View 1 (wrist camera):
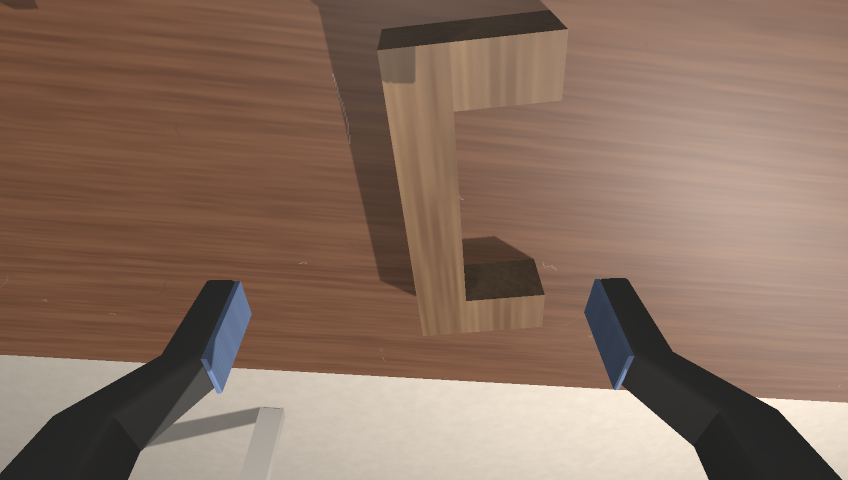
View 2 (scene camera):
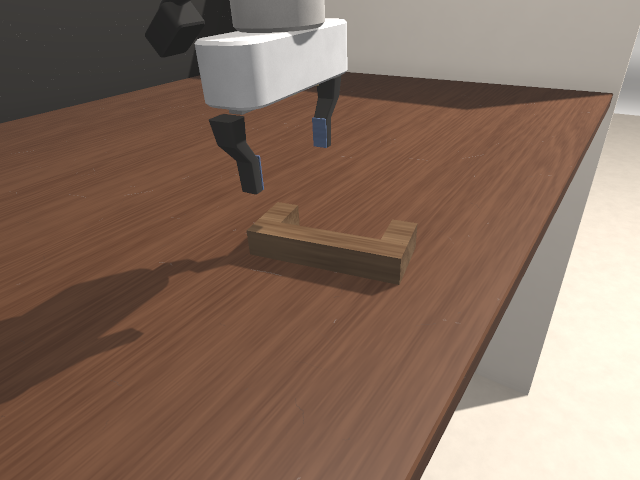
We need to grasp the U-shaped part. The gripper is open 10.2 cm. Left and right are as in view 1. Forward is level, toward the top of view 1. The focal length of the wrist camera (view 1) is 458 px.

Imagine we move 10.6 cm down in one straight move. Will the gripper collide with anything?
Yes.

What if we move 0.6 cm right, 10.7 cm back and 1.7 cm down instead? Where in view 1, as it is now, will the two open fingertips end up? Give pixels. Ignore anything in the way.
[323, 430] and [539, 428]

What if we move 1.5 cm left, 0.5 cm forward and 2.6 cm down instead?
[218, 230] and [524, 229]
